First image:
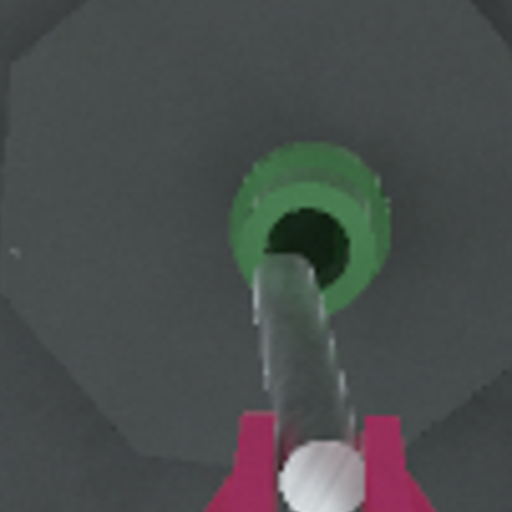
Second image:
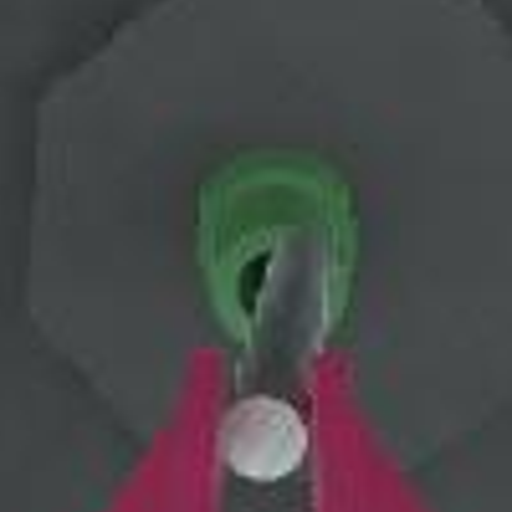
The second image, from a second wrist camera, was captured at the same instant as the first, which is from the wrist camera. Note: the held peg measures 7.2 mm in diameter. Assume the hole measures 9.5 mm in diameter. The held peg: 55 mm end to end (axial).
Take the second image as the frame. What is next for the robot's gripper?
Tilt the held peg's back end 5 deg right and 6 deg to the far side, pivoting on its leading end. Move the held peg 2.9 mm left and 3.4 mm to the far side. Then guide it straight in.
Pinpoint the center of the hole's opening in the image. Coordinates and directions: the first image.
(307, 250)
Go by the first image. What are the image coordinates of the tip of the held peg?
(284, 283)
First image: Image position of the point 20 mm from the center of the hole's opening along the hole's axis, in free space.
(303, 285)
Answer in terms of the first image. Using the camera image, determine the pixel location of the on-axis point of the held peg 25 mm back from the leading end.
(299, 358)
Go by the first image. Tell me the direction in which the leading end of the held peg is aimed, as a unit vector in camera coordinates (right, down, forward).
[-0.02, -0.44, 0.90]
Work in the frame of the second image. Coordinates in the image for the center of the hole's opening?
(279, 290)
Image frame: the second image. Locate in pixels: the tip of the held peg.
(303, 261)
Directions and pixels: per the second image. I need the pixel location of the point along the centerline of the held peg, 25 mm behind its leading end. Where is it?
(287, 328)
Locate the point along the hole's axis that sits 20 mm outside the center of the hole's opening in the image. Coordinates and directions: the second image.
(283, 363)
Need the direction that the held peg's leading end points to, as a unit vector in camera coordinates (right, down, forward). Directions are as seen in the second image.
[0.14, -0.39, 0.91]
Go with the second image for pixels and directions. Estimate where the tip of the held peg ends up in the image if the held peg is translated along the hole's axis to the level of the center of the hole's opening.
(302, 259)
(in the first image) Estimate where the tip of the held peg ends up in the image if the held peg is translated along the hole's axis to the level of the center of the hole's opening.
(284, 282)
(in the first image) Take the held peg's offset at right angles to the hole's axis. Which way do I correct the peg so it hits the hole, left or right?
right
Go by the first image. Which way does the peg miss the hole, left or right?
left
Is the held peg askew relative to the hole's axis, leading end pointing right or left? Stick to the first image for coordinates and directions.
left
